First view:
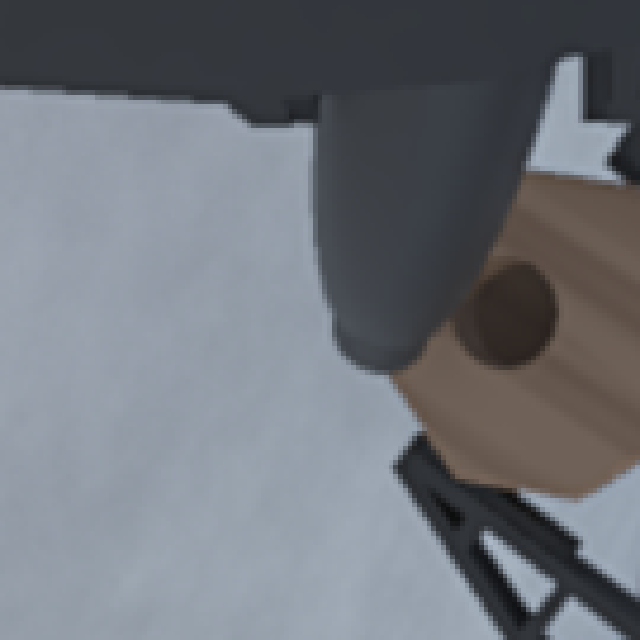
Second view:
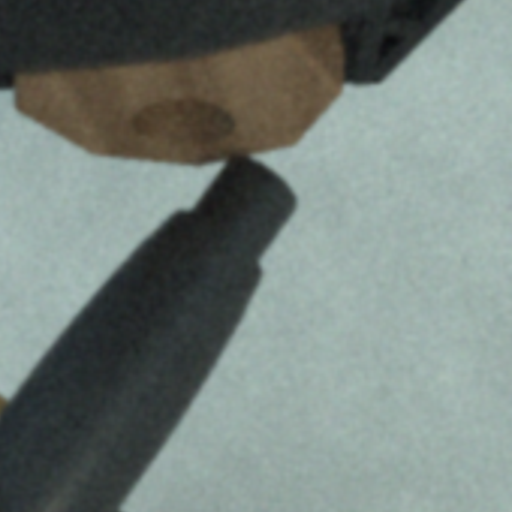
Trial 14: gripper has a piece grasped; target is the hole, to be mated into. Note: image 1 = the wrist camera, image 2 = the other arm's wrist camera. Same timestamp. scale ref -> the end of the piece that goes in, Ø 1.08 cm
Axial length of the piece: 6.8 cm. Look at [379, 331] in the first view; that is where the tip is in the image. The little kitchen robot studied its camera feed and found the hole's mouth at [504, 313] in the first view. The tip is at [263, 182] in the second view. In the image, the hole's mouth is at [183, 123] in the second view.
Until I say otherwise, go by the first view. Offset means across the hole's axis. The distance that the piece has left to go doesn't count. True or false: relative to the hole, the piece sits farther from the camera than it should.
True
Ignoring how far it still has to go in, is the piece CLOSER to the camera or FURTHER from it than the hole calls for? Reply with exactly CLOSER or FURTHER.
FURTHER
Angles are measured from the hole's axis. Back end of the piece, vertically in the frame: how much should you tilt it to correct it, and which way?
26.7°, down
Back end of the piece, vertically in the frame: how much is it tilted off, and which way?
26.7°, up
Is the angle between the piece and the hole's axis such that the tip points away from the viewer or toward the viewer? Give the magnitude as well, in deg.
Away, 23.4°
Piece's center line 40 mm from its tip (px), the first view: [427, 117]
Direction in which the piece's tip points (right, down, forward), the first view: [-0.21, 0.26, 0.94]
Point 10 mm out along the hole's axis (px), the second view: [183, 205]
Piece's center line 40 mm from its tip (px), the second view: [76, 438]
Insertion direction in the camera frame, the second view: [0.00, -0.99, 0.13]
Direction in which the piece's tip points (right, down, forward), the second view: [0.57, -0.81, 0.15]
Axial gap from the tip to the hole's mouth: 4 mm
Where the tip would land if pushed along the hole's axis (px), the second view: [263, 154]
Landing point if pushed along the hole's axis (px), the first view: [390, 331]
